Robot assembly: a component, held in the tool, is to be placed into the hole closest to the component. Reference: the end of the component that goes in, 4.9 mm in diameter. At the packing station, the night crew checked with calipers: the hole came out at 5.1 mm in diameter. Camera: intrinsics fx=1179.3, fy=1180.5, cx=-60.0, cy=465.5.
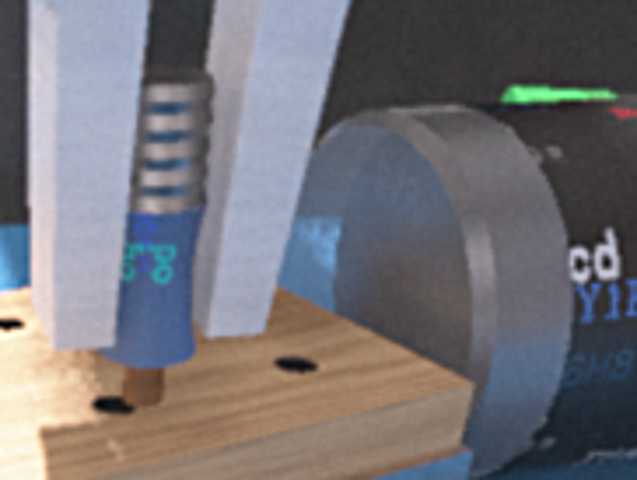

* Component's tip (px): (142, 398)
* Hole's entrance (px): (114, 405)
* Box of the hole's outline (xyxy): [92, 395, 135, 415]
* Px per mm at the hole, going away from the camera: 3.7
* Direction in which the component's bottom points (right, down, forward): [0.03, 0.87, 0.49]
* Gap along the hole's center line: 1.0 mm
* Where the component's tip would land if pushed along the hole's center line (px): (142, 406)
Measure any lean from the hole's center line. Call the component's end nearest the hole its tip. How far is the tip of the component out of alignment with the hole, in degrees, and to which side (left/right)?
2 degrees, right
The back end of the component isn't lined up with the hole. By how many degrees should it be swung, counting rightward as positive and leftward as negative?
+2°
